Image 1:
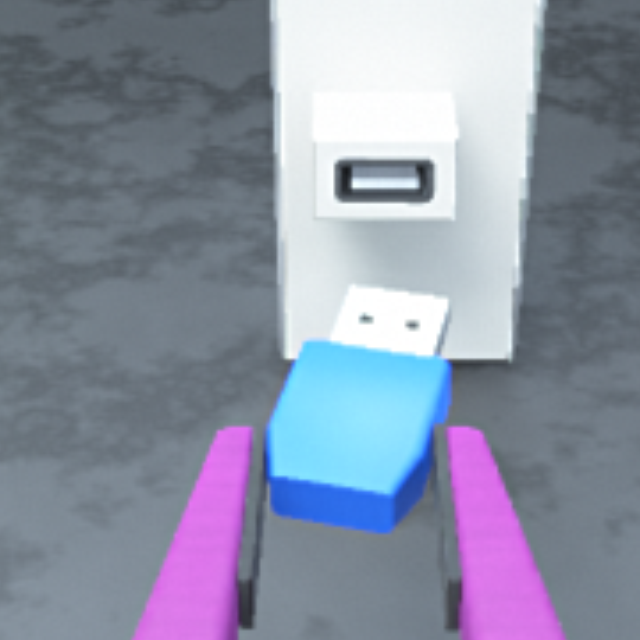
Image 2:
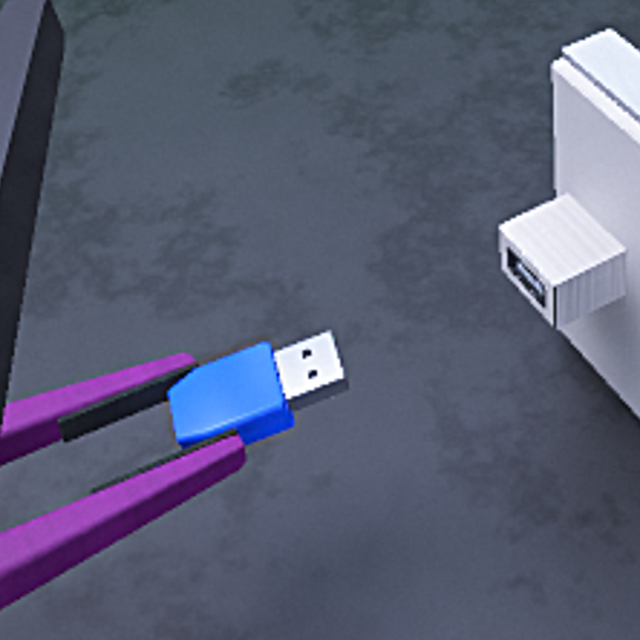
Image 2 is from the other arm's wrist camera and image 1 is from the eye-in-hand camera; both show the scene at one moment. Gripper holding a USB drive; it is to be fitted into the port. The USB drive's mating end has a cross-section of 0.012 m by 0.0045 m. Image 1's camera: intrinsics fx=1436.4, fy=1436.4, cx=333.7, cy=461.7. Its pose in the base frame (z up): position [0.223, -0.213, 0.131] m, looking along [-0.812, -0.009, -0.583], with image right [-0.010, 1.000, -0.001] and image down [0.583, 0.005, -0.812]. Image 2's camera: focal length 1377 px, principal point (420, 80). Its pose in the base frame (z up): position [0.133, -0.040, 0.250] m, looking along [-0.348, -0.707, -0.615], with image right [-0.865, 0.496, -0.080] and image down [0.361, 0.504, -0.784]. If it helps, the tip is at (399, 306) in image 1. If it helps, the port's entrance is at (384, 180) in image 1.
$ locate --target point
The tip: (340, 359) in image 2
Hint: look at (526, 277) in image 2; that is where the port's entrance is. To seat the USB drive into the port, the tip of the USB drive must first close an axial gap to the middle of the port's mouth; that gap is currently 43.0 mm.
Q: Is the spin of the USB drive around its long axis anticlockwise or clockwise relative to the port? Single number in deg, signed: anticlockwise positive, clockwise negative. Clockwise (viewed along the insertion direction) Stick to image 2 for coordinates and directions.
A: 0
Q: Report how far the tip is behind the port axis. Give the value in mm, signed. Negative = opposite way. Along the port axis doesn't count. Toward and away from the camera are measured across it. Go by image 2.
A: -3
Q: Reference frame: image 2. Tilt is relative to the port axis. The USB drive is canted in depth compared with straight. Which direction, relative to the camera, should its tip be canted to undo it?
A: Away from the camera
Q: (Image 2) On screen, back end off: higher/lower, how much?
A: Higher, 5°
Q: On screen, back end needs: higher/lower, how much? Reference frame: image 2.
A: Lower, 5°
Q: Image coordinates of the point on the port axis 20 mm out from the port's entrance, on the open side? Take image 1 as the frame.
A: (387, 244)
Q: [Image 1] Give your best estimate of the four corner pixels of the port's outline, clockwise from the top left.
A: (342, 165), (427, 165), (426, 195), (341, 195)
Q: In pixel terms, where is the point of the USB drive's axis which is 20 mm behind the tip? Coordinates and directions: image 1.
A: (360, 419)
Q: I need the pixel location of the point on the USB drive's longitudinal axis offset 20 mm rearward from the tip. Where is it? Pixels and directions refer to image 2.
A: (242, 398)
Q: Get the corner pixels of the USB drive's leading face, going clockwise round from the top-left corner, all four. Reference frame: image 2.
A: (330, 329), (336, 343), (351, 390), (345, 376)
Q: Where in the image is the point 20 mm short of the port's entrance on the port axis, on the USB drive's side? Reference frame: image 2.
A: (442, 318)
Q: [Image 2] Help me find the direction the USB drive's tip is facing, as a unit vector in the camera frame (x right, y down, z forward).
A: [0.93, -0.35, 0.07]
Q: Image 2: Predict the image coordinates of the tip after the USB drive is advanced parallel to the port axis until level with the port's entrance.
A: (528, 268)
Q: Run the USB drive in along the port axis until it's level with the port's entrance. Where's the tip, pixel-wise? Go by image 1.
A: (391, 157)
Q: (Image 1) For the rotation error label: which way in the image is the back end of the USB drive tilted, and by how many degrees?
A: Left, 14°
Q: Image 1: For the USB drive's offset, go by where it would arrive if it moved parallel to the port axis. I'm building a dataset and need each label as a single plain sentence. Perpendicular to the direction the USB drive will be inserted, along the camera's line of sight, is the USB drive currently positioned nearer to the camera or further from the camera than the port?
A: It is positioned nearer to the camera.
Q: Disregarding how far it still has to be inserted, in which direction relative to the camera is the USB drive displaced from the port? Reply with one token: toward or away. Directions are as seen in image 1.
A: toward
